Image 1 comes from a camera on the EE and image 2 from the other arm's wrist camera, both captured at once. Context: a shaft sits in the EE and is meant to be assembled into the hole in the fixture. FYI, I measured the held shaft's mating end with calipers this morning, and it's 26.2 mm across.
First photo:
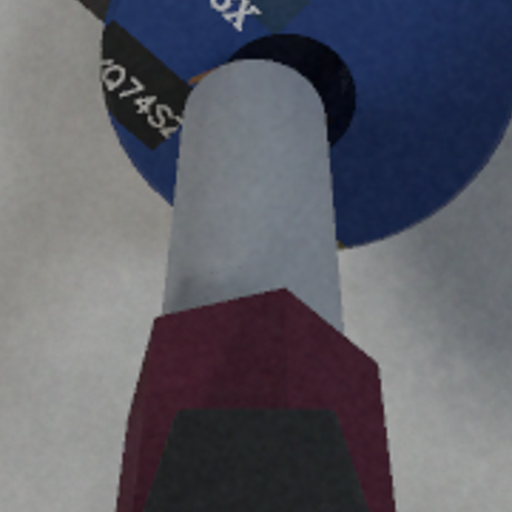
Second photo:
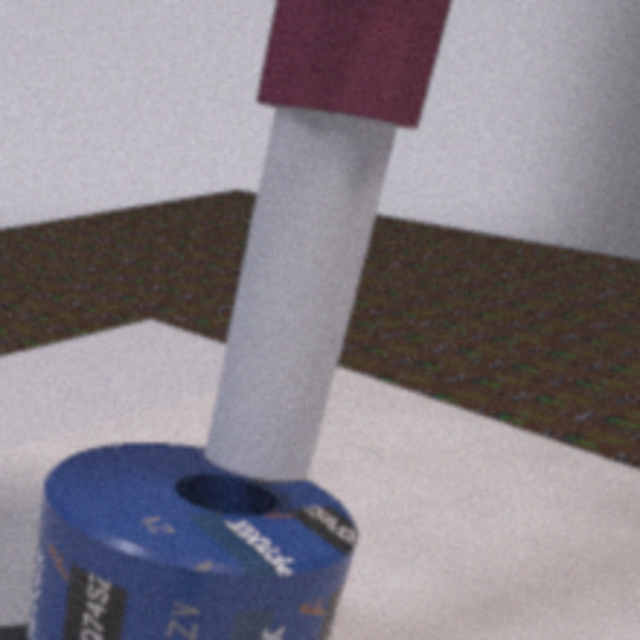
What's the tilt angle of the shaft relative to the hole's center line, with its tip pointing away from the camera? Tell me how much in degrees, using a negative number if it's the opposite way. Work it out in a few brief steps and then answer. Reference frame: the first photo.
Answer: Tip at [254, 123]
50 mm back along its center line: [252, 276]
If it were straight, that would be at [253, 262]
The difference has a component of 13.5 px away from the camera
At about 5.65 px/mm, that's 13.5 / 5.65 = 2.4 mm
Its back end leans asin(2.4 / 50) = 3° that way, so its tip points towards the camera
Final answer: -3
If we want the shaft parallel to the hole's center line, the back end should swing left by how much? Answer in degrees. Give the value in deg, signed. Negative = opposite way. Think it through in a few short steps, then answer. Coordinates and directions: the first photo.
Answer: Tip at [254, 123]
50 mm back along its center line: [252, 276]
If it were straight, that would be at [253, 262]
The difference has a component of 1.7 px left
At about 6.6 px/mm, that's 1.7 / 6.6 = 0.3 mm
Its back end leans asin(0.3 / 50) = 0° that way
Final answer: 0
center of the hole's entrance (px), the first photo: [284, 99]
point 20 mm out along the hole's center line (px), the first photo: [286, 145]
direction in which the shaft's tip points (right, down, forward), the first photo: [0.00, -0.50, 0.87]
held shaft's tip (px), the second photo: [256, 461]
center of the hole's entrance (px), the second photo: [226, 494]
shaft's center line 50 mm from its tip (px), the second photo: [305, 250]
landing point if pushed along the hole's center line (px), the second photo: [248, 499]
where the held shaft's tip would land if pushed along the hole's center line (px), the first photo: [254, 101]
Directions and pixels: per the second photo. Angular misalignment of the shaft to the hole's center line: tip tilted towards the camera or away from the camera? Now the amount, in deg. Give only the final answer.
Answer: towards, 3°
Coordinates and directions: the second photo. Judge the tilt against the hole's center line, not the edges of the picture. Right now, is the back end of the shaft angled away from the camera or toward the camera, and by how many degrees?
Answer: Away from the camera, 3 degrees
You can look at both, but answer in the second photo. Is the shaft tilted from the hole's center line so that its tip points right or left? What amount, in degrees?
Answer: left, 1°
